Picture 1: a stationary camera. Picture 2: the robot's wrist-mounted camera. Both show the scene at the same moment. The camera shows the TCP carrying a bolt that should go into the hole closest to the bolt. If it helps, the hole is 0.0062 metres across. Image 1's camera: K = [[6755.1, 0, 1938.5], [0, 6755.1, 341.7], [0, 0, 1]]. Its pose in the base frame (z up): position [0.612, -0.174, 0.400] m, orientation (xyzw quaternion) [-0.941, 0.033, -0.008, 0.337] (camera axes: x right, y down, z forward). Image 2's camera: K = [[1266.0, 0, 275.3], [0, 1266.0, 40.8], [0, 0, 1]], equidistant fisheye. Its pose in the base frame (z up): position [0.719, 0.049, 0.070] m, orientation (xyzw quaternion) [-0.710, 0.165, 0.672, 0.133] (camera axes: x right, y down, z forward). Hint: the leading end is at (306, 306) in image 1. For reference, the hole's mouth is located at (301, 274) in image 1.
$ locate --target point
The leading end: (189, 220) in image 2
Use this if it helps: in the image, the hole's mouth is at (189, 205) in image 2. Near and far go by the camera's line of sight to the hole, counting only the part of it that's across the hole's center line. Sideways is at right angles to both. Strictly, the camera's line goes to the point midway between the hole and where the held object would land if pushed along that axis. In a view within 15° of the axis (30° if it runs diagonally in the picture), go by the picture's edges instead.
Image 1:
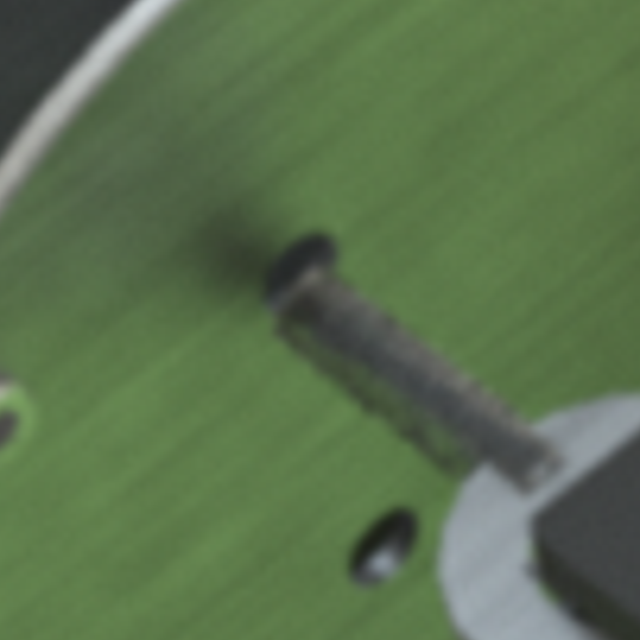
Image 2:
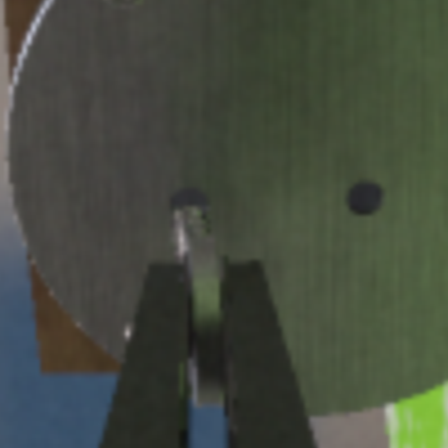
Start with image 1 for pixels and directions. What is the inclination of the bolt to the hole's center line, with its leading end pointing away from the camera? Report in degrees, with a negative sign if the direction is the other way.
-3.1
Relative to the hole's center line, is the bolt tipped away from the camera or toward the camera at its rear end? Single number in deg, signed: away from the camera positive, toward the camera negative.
+3.1
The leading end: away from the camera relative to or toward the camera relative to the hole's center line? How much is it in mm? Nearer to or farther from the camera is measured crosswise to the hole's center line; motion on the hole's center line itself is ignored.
toward, 0.7 mm
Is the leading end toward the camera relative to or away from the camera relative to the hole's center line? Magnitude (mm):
toward, 0.7 mm
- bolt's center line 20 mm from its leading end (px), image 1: (525, 476)
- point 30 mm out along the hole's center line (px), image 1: (626, 512)
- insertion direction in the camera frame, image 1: [-0.77, -0.49, 0.41]
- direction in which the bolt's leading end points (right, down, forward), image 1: [-0.77, -0.53, 0.36]
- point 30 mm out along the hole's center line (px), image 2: (190, 301)
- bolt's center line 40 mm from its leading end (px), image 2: (209, 359)
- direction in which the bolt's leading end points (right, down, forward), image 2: [-0.13, -0.33, 0.94]
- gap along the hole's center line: 2.4 mm
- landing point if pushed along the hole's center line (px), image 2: (189, 213)
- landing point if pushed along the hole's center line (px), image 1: (281, 288)
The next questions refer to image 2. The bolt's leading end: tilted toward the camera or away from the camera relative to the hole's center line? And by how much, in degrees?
away, 0.1 degrees
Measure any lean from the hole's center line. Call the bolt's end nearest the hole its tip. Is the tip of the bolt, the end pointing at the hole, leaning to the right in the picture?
No
